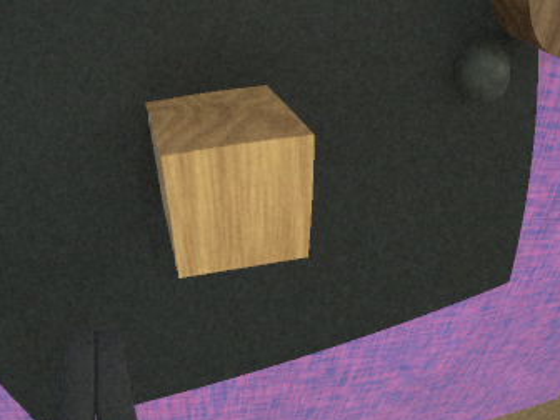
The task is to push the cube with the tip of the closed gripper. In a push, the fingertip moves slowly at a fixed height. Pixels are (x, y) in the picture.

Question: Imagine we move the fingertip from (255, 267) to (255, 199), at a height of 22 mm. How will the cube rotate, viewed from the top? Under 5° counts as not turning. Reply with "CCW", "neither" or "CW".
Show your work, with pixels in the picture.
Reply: In the picture, it goes mostly up.
The center of mass is at (226, 175). Projected to the push's height, it's at (223, 168).
The push's line passes right of the center of mass.
Pushing up, right of the center of mass, turns it counterclockwise.
Answer: CCW
